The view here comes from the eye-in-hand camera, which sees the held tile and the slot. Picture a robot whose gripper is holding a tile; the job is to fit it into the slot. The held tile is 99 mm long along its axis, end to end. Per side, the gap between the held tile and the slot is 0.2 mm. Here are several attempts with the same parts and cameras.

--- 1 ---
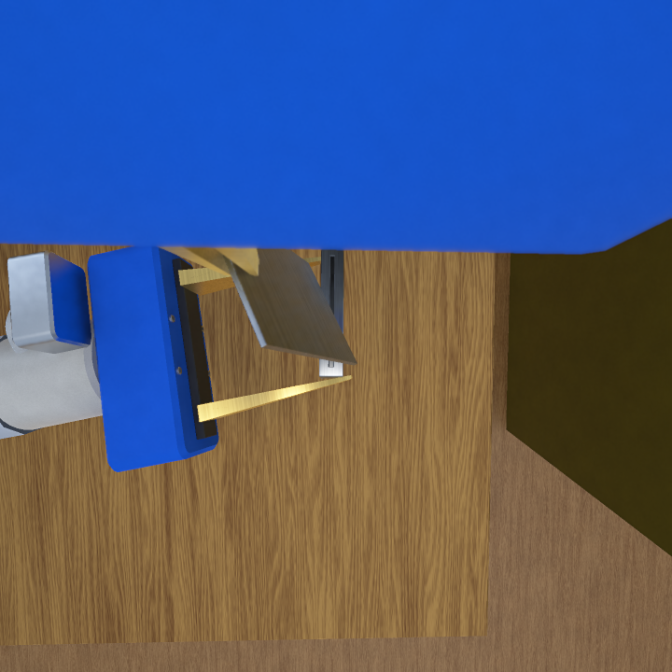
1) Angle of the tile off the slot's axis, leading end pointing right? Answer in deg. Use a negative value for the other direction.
21

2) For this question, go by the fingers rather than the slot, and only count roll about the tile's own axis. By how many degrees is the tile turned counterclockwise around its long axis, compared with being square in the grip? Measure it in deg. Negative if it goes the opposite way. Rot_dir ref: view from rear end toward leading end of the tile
27

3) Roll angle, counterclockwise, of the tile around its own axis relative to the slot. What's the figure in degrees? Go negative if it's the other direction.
27

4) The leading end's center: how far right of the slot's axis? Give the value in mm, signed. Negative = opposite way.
-1

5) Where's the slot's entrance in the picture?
[331, 310]

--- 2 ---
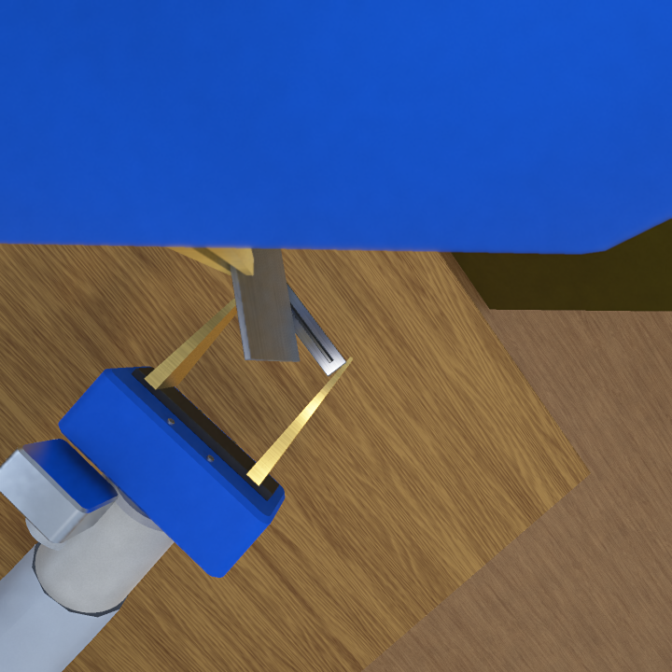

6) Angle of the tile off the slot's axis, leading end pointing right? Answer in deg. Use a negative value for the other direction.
5

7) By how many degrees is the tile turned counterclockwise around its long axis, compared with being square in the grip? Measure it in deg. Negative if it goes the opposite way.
11

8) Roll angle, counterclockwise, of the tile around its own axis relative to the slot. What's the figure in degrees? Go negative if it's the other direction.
-27

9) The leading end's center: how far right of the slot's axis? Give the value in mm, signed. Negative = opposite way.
-5

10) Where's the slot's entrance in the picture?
[297, 316]
